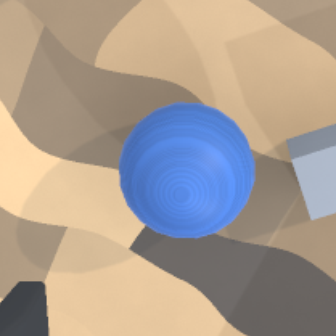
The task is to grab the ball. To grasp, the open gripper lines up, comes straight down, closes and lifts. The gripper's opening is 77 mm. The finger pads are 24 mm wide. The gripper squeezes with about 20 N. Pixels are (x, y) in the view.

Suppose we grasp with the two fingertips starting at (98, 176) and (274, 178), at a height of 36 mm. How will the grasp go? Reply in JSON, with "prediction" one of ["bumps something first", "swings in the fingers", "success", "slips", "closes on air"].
{"prediction": "success"}
